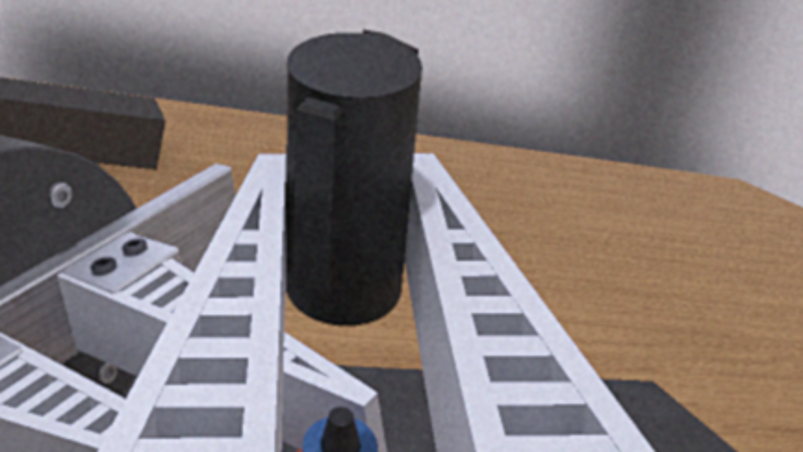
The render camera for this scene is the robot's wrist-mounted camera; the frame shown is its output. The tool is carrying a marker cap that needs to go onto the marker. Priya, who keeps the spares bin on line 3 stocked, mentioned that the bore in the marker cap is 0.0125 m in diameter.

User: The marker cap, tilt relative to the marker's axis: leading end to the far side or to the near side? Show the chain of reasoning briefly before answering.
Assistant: If it were straight, the marker cap would be seen about 51° from end-on
It's seen about 48° from end-on
Its rear end leans 51 - 48 = 3° to the near side, so its leading end points to the far side
Answer: far side

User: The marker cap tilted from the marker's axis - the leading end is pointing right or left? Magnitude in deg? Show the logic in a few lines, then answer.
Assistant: Leading end at (343, 285)
30 mm back along its center line: (353, 81)
If it were straight, that would be at (349, 73)
The difference has a component of 4.5 px right
At about 8.9 px/mm, that's 4.5 / 8.9 = 0.5 mm
Its rear end leans asin(0.5 / 30) = 1° that way, so its leading end points left
Answer: 1° left

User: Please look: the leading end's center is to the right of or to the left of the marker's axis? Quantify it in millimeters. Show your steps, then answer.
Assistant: Leading end at (343, 285), marker at (341, 415)
Gap along the axis ≈ 19.9 mm
Pushed straight on, it lands at (339, 402)
Its miss has a component of 1.7 px left
Scale that way ≈ 7.41 px/mm
Offset = 1.7 / 7.41 = 0.2 mm
Answer: 0.2 mm left

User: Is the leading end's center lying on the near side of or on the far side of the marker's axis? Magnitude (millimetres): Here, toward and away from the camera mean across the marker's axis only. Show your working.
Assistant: Leading end at (343, 285), marker at (341, 415)
Gap along the axis ≈ 19.9 mm
Pushed straight on, it lands at (339, 402)
Its miss has a component of 13.5 px to the far side
Scale that way ≈ 5.7 px/mm
Offset = 13.5 / 5.7 = 2.4 mm
Answer: 2.4 mm to the far side
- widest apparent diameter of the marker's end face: 26 px
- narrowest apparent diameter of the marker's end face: 20 px
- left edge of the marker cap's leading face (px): (284, 282)
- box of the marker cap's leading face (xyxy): [284, 247, 401, 328]
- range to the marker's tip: 13.1 cm
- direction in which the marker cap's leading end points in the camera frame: [-0.02, 0.88, 0.47]
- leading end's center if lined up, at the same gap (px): (344, 297)
